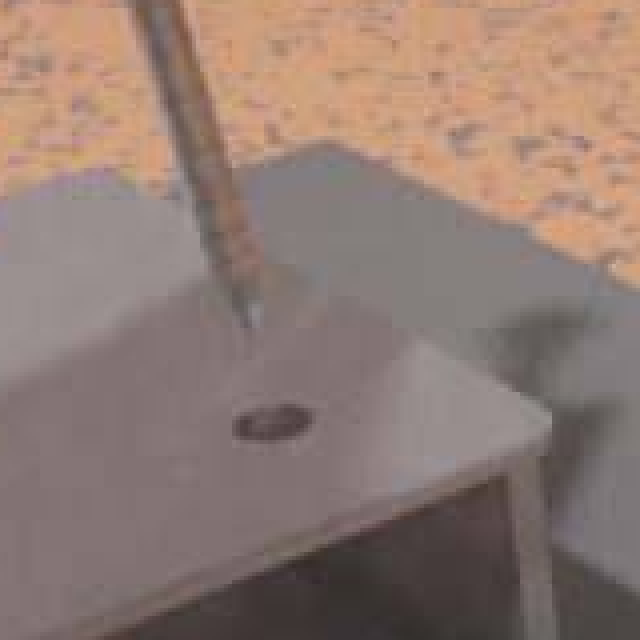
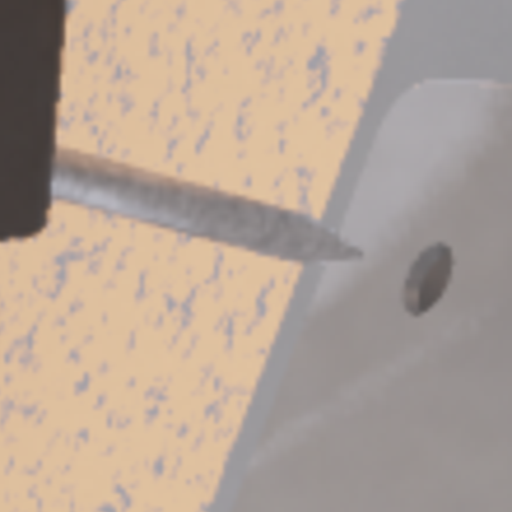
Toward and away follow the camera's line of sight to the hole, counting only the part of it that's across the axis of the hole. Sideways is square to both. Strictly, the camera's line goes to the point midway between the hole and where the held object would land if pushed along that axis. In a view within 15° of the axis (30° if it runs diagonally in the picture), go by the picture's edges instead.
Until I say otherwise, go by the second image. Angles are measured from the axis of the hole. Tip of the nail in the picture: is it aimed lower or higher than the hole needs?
higher
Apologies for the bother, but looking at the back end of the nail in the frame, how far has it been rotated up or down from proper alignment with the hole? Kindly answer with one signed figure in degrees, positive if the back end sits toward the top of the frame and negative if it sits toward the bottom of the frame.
-7°
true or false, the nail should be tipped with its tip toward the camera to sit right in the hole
true
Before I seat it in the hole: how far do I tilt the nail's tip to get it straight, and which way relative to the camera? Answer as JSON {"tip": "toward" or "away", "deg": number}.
{"tip": "toward", "deg": 7}
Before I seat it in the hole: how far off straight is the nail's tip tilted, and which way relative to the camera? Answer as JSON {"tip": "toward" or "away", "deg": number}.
{"tip": "away", "deg": 7}
